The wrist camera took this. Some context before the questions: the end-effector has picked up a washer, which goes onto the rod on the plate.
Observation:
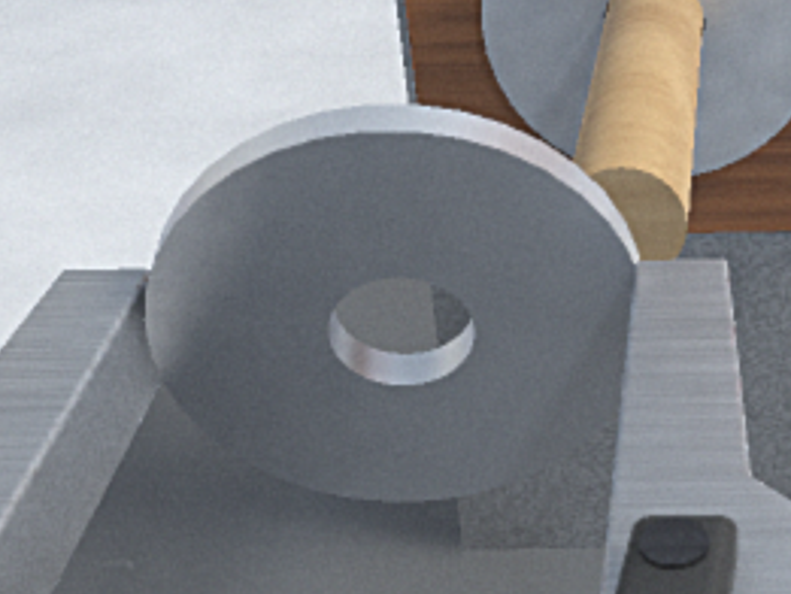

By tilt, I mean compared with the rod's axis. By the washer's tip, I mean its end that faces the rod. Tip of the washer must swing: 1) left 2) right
2
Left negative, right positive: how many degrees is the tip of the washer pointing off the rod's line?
-10°
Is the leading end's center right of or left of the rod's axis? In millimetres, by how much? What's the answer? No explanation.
left, 17.3 mm
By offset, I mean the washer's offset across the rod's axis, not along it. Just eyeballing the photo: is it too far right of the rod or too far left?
It's too far left.
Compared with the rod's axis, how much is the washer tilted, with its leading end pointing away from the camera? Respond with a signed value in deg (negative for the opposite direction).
-9
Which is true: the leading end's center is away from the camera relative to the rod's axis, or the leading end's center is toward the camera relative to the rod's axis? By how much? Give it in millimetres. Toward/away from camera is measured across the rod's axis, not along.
away, 7.1 mm
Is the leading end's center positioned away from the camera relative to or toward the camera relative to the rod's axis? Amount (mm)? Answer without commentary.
away, 7.1 mm
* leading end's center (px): (404, 302)
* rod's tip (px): (624, 224)
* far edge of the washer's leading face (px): (362, 467)
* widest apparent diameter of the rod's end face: 127 px
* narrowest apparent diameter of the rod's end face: 112 px
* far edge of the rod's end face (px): (608, 278)
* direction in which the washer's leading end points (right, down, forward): [-0.11, -0.62, 0.78]
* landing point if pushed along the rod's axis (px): (426, 242)
